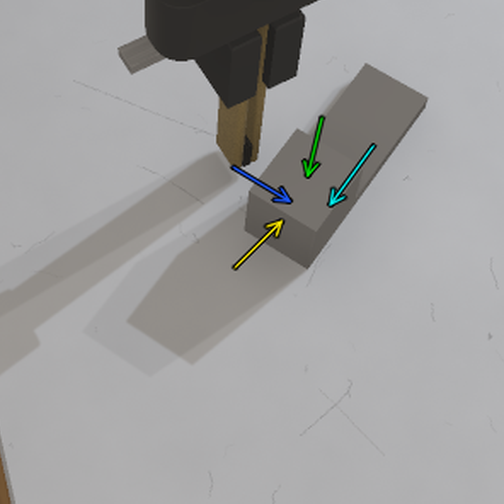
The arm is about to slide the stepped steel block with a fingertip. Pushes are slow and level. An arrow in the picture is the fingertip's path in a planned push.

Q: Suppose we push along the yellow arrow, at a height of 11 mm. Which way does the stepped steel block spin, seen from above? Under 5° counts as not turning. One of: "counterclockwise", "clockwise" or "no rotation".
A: no rotation
